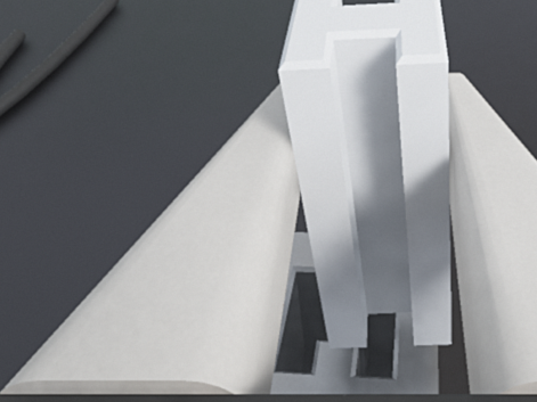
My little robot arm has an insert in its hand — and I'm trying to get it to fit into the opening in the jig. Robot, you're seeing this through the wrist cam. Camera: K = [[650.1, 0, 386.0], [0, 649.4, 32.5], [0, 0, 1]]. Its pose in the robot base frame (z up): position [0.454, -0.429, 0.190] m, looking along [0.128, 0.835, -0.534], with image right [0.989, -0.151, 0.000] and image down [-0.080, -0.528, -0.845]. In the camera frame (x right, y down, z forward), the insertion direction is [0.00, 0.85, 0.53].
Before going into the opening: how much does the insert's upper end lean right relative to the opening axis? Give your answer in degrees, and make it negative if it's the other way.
-3.5
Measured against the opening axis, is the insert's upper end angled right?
No
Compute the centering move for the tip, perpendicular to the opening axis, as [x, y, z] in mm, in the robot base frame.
[-12.2, 2.1, 0.0]
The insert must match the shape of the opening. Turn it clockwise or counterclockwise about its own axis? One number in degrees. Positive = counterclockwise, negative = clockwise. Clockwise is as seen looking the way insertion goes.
-3.5
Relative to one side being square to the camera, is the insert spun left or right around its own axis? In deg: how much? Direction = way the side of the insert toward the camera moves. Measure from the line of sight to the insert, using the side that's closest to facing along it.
Left, 4.3°
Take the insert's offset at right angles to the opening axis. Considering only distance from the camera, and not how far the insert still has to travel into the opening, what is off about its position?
It is too close to the camera
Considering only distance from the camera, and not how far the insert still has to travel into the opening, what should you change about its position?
Move it farther from the camera
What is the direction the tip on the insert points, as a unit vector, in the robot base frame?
[0.06, 0.00, -1.00]
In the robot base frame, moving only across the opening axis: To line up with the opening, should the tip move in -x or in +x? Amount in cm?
-x, 1.22 cm
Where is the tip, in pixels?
(390, 295)
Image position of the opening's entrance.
(340, 318)
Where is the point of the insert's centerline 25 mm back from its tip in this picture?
(383, 224)
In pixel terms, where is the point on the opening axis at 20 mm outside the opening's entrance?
(337, 265)
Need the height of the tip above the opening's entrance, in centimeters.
0.91 cm
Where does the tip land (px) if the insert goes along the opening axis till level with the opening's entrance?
(390, 318)
